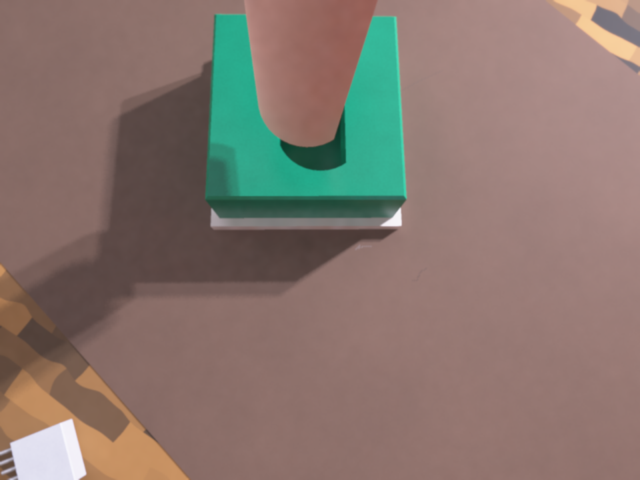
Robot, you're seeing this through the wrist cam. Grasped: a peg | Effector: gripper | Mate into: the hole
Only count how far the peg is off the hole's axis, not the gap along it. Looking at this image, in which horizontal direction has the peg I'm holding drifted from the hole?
To the left.
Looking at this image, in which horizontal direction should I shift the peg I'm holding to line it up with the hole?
To the right.
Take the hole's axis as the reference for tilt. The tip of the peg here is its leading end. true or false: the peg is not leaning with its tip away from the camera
false
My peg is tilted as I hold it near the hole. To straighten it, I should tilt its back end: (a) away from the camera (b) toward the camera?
a
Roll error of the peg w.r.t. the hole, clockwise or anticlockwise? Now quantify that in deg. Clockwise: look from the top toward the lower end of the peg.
0°
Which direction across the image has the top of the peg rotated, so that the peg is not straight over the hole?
Right
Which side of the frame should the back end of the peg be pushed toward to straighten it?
Left
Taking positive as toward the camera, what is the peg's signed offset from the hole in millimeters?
+1.6 mm
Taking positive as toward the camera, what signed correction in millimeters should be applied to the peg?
-1.6 mm
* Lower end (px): (306, 100)
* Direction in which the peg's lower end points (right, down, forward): [-0.09, 0.13, 0.99]
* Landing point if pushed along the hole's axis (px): (306, 133)
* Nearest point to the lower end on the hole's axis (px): (322, 97)
